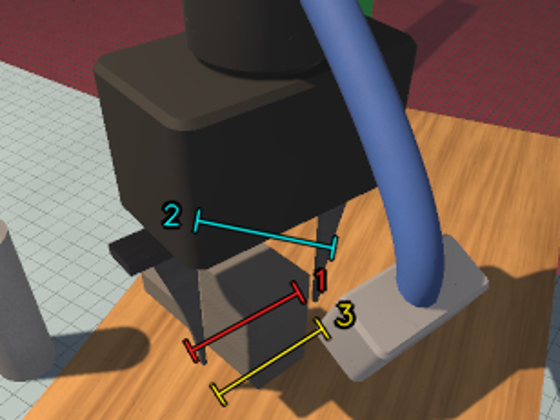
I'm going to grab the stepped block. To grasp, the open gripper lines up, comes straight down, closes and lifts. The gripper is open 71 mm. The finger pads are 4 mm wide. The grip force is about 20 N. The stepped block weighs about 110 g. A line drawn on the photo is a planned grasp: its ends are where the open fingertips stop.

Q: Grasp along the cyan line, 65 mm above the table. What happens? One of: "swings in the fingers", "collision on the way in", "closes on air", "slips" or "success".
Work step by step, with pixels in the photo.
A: Open fingertips: (197, 220) and (333, 248)
Way in: clear.
Between the pads: nothing. They close 5 mm short of it.
Answer: closes on air
